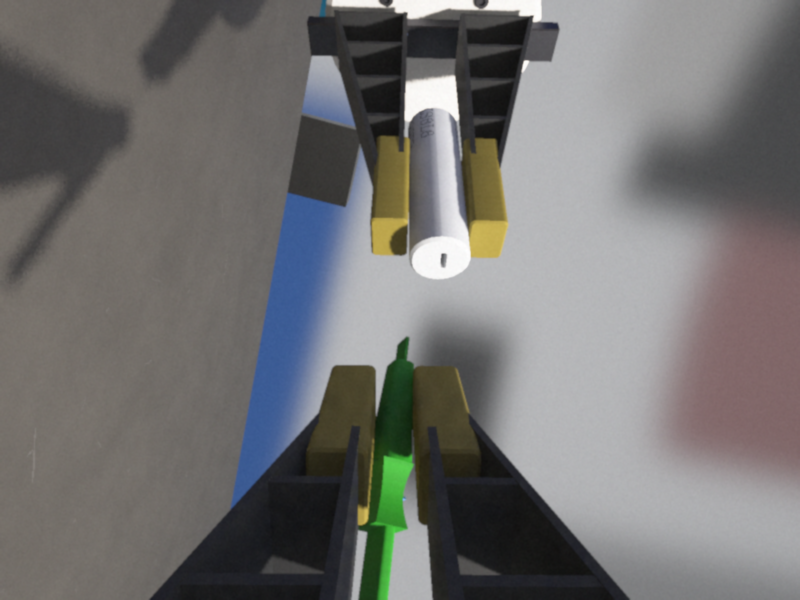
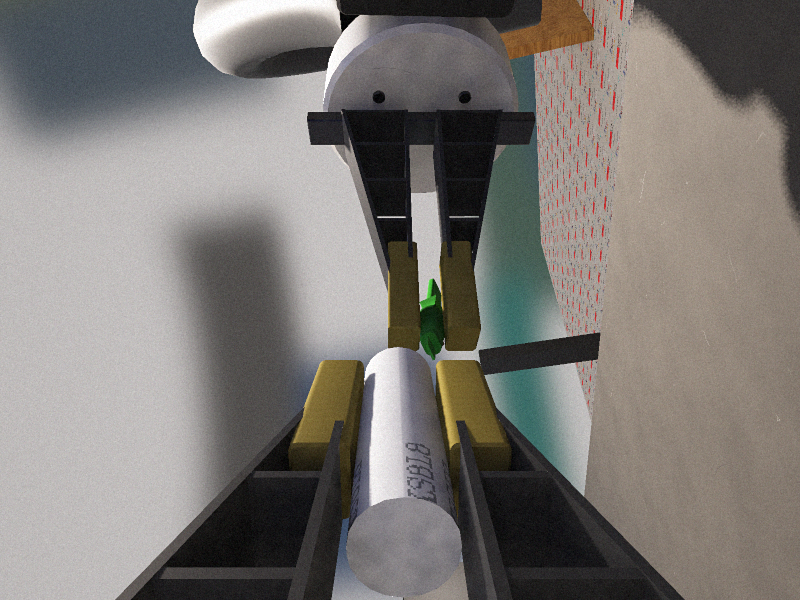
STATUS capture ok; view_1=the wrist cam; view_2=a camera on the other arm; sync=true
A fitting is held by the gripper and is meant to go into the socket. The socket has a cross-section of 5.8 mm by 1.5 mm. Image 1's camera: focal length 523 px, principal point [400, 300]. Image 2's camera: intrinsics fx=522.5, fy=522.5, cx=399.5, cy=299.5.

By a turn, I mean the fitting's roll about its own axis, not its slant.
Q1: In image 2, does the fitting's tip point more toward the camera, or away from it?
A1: Toward
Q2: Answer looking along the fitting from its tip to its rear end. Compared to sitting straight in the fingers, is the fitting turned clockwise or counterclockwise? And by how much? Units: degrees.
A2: Counterclockwise, 26°
